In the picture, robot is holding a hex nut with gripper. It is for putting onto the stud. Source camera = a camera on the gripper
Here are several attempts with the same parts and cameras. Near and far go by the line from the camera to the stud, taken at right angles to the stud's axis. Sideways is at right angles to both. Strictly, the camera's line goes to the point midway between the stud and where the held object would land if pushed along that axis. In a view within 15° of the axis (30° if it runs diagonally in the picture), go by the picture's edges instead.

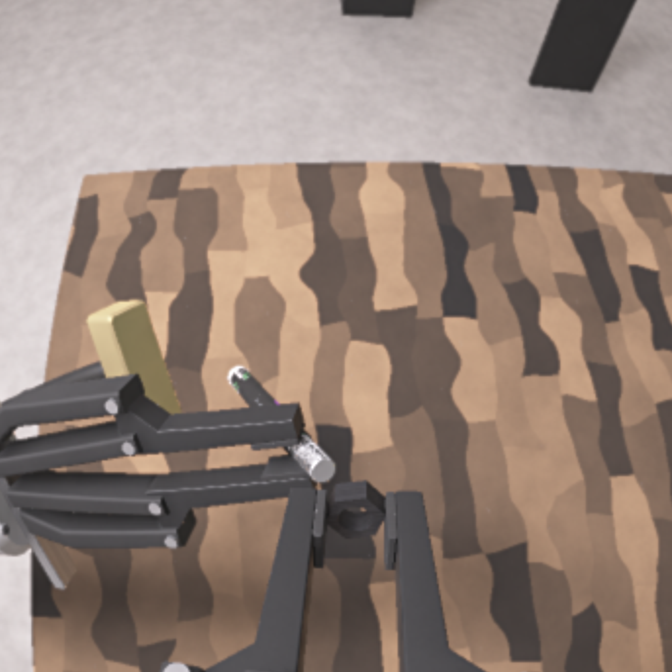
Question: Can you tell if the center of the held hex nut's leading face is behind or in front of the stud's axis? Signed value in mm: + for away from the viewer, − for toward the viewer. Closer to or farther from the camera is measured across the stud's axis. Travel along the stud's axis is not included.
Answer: -3
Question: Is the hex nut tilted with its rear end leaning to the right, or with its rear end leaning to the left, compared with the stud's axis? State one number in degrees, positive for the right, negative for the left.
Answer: -29.1

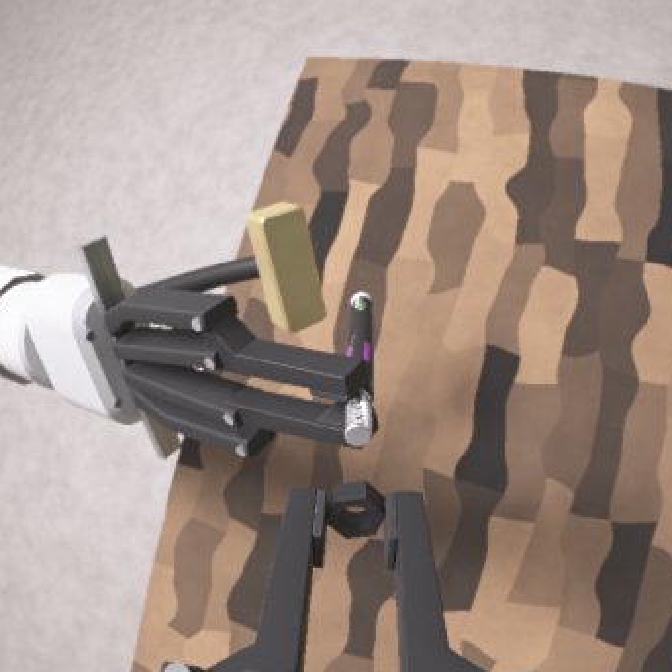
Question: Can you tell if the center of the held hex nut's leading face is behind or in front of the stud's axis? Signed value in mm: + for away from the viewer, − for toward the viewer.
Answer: 0
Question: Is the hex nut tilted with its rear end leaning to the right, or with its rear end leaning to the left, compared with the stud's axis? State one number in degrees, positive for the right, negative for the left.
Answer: 0.0

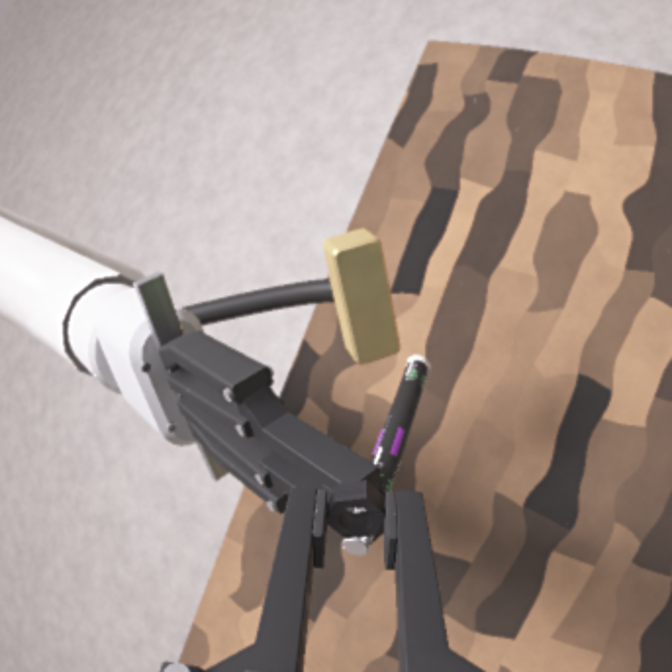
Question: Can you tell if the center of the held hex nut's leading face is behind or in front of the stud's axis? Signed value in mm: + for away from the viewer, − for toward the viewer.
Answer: -26
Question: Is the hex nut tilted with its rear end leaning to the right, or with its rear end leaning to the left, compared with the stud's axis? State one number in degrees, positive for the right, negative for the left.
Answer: +13.0
